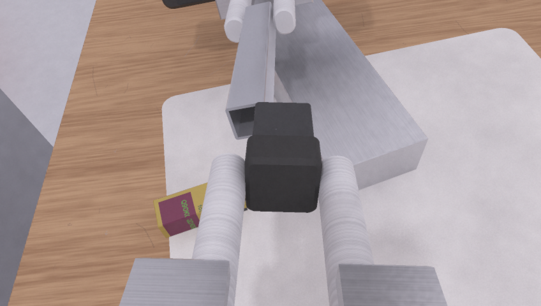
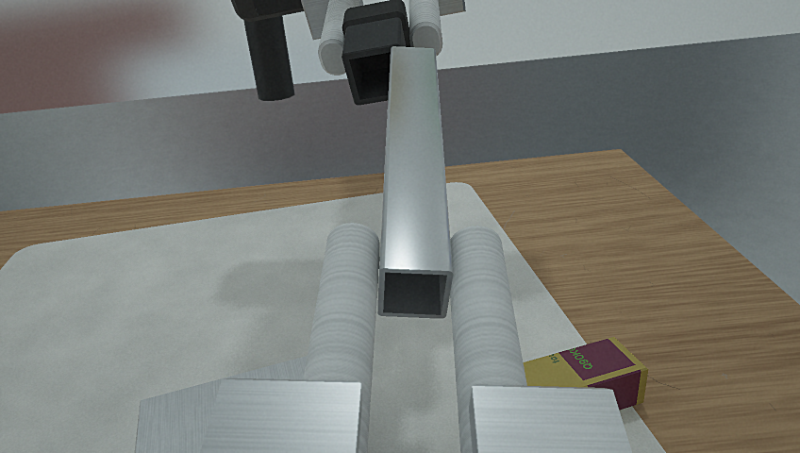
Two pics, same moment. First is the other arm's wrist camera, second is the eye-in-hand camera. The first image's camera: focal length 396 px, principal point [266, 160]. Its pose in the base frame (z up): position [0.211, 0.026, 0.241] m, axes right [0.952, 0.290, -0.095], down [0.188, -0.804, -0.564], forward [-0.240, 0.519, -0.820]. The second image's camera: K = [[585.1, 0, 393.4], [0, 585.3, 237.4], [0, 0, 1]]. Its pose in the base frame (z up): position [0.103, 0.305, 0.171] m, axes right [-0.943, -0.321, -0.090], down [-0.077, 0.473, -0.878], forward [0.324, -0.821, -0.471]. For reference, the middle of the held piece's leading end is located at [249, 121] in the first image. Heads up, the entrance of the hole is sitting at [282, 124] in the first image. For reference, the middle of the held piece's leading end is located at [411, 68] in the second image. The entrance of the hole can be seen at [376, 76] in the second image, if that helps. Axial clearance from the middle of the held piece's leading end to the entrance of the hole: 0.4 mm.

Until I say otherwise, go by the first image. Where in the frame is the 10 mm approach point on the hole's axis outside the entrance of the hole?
[282, 110]

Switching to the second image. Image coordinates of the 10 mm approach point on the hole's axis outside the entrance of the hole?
[375, 91]

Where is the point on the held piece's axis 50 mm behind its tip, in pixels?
[412, 152]

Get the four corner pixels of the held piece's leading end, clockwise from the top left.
[390, 46], [436, 48], [432, 89], [388, 87]

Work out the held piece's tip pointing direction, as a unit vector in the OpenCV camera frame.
[0.02, -0.68, 0.74]

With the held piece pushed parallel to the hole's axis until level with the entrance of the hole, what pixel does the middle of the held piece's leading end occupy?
[411, 67]

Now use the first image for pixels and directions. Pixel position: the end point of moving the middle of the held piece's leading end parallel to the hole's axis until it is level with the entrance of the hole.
[249, 122]

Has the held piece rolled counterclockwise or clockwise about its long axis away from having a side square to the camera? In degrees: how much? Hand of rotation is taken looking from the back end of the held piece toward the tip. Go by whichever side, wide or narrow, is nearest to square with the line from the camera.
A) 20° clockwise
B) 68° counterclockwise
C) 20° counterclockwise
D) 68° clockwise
A

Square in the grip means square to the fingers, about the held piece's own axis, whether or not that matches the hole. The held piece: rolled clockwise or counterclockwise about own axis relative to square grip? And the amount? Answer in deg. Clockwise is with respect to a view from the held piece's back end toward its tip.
clockwise, 2°

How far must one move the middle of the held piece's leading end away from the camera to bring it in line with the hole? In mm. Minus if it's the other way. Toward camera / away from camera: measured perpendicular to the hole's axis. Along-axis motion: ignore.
+0.4

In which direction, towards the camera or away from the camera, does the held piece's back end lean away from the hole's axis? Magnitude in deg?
towards, 1°

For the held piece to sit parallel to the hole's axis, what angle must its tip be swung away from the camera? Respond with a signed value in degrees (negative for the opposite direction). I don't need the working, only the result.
-1

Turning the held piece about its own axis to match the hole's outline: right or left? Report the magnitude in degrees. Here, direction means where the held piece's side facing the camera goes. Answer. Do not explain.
right, 14°

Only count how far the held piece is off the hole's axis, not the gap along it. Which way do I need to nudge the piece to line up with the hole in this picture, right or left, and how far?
Right, 12.4 mm

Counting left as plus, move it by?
-12.4 mm
